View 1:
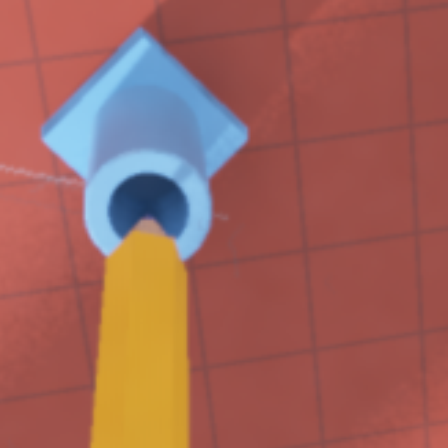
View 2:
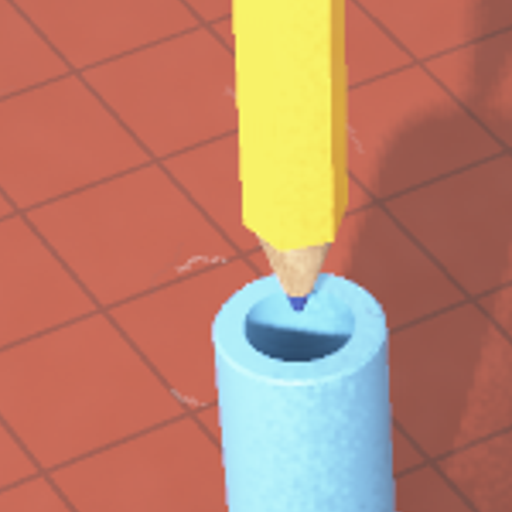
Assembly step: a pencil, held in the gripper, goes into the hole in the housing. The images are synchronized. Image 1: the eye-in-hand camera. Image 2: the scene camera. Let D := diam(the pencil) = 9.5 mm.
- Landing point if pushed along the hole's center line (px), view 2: [299, 326]
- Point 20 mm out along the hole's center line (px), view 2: [288, 155]
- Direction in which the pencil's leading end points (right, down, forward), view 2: [0.11, 0.69, 0.72]
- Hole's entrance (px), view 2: [299, 324]
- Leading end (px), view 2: [298, 308]
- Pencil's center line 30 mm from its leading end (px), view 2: [291, 74]
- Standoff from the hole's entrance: 2.2 mm
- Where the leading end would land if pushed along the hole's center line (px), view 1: [148, 213]
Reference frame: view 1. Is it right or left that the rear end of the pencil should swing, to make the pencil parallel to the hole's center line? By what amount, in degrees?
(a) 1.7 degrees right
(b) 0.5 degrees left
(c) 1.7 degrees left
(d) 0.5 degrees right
a
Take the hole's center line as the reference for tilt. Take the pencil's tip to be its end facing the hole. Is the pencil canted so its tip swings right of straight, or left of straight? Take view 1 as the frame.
Right
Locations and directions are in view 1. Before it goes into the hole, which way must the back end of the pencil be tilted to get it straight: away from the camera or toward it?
The back end must be tilted 6.8° toward the camera.
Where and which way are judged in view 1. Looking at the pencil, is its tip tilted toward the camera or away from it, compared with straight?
toward
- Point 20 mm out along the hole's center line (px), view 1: [150, 266]
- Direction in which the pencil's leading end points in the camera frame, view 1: [-0.08, -0.53, 0.84]
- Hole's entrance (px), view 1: [148, 211]
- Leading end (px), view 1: [148, 218]
